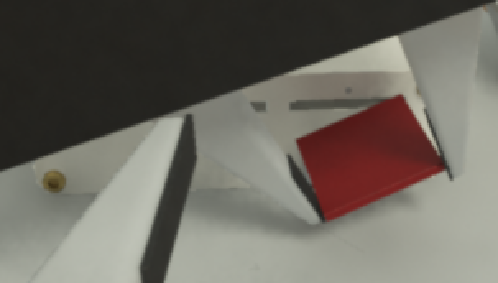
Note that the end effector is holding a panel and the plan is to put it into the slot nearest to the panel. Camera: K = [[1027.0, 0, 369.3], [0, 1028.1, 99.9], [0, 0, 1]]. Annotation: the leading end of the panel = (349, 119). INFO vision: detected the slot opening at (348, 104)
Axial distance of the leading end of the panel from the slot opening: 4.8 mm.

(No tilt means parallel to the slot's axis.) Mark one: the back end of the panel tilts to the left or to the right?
right

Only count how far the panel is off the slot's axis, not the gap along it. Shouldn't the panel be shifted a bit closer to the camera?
Yes

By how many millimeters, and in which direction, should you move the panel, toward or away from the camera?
2.5 mm toward the camera

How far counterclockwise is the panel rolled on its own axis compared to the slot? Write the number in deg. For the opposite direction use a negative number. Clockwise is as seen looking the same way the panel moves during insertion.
+19

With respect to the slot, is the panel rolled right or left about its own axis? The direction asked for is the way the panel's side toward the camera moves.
left

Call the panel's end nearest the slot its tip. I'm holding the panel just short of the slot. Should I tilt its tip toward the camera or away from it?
Away from the camera.

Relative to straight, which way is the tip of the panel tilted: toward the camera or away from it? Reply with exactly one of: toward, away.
toward
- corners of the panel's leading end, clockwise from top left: (294, 139), (401, 93), (404, 100), (297, 146)
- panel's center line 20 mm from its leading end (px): (367, 154)
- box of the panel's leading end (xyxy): [294, 93, 404, 146]
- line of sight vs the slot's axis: 28 deg
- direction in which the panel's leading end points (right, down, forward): [-0.25, -0.46, 0.85]
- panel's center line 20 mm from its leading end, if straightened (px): (354, 155)
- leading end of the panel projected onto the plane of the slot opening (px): (348, 111)
